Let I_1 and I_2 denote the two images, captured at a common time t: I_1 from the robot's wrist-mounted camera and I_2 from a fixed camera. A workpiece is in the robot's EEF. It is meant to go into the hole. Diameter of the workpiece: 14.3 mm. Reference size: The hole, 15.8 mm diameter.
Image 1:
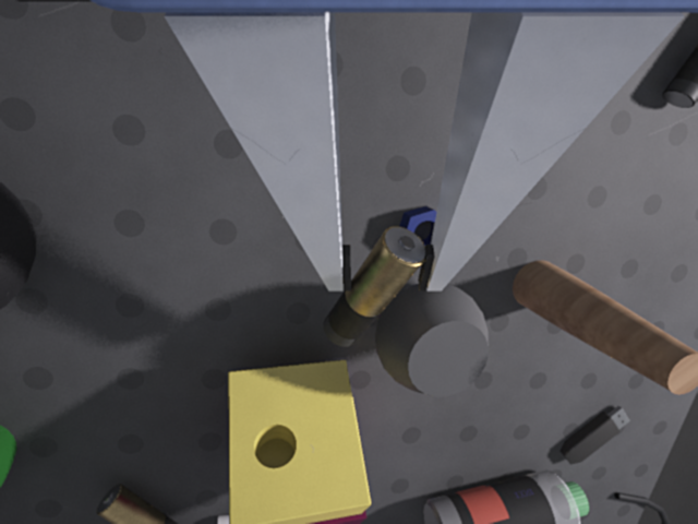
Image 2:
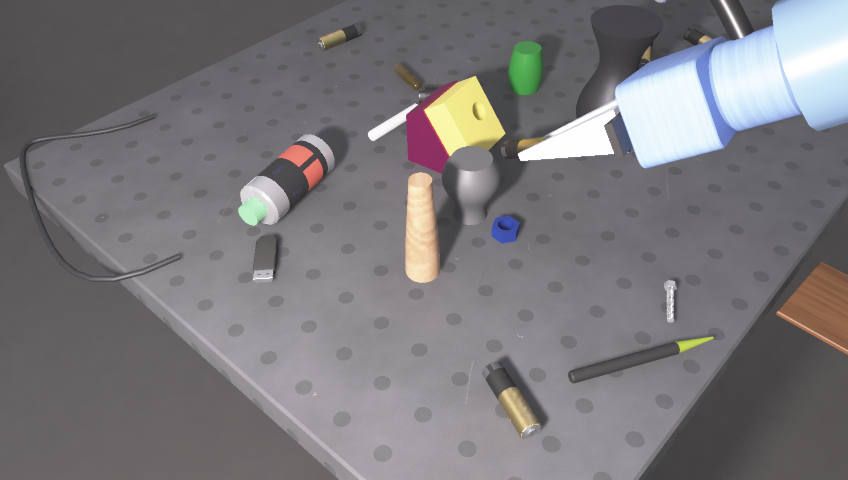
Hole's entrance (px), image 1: (275, 445)
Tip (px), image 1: (341, 329)
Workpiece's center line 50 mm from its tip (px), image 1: (405, 244)
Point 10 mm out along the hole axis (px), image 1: (275, 438)
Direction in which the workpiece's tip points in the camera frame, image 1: [-0.39, 0.58, 0.71]
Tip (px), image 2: (507, 149)
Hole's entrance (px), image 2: (478, 111)
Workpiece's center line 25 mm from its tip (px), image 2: (527, 148)
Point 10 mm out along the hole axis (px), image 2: (487, 108)
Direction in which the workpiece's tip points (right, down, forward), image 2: [-0.50, -0.05, 0.87]
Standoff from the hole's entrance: 31 mm
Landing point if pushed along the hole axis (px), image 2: (479, 157)
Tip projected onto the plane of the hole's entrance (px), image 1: (332, 364)

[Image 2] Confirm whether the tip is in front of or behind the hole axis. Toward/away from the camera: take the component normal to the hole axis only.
In front

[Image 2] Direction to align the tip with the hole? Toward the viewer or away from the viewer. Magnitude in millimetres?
Away, 15 mm

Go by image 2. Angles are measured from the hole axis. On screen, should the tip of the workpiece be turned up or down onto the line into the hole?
down

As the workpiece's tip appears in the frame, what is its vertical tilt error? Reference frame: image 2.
Tip tilted up

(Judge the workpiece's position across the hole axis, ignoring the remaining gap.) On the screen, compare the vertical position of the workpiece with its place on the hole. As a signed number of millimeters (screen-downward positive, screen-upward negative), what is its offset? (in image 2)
+36 mm

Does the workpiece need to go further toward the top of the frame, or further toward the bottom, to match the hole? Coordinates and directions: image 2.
Further toward the top

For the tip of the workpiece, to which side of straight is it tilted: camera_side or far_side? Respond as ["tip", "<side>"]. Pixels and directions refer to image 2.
["tip", "far_side"]

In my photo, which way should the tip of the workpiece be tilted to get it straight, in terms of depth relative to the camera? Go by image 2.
Toward the camera

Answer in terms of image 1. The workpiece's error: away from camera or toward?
Away from the camera.
